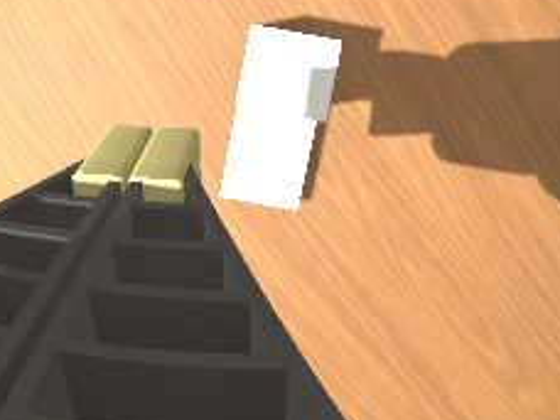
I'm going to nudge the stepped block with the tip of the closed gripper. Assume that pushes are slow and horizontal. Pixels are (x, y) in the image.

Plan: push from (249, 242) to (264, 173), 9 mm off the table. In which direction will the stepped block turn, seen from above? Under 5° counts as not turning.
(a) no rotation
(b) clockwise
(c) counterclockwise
a

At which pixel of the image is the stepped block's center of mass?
(280, 96)

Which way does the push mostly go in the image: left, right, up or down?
up
